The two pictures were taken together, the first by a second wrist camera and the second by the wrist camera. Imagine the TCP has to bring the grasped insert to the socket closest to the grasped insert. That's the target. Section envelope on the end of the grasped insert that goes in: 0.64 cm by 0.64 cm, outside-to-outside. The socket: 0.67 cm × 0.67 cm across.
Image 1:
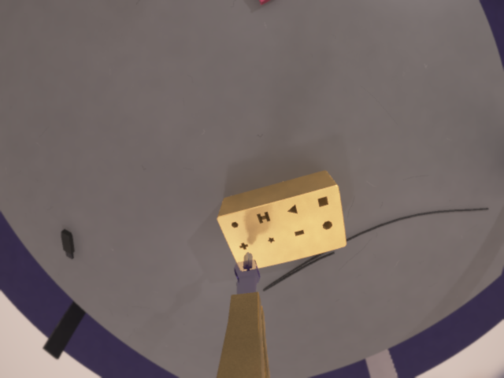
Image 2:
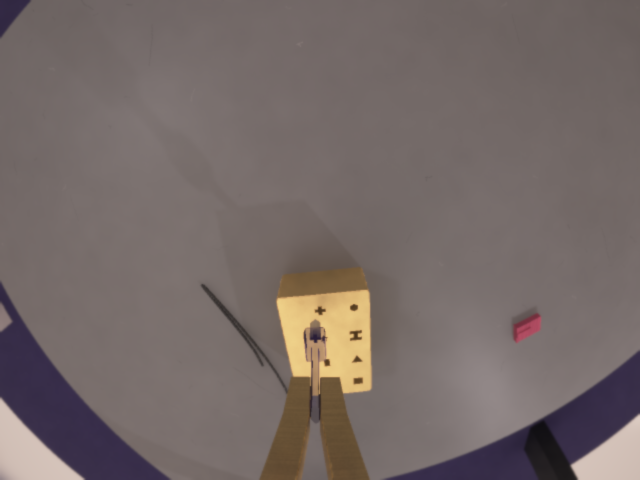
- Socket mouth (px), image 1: [243, 246]
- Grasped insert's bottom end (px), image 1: [248, 253]
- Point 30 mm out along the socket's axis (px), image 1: [241, 271]
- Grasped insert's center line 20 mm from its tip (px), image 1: [247, 270]
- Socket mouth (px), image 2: [320, 311]
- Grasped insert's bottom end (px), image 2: [315, 321]
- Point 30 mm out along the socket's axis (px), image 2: [320, 340]
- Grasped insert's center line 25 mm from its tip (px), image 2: [315, 348]
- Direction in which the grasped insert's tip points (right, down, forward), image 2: [-0.01, -0.36, 0.93]
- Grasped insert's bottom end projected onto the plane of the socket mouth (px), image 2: [315, 315]
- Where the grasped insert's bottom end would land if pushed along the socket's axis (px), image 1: [248, 248]
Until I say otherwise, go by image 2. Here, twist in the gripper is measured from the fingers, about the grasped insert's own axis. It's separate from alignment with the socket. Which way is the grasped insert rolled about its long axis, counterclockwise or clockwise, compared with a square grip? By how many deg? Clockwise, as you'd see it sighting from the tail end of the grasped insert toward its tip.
Hard to tell from this view: probably between 11° clockwise and 17° counterclockwise. I'd look again from closer, or from another side.
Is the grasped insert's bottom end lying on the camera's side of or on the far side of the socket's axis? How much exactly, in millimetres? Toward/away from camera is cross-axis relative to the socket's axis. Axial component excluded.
4 mm to the far side
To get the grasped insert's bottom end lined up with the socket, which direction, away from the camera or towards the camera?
Towards
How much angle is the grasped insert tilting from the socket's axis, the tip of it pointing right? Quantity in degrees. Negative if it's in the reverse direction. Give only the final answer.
-1
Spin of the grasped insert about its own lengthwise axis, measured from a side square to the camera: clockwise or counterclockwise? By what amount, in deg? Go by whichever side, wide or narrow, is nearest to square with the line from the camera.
Unclear from this view: probably between 2° clockwise and 27° counterclockwise. A closer look or another angle would help.
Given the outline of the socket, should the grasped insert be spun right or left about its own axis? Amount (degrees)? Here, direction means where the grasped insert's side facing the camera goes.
Unclear from this view: somewhere between 23° left and 6° right. A closer look or another angle would help.
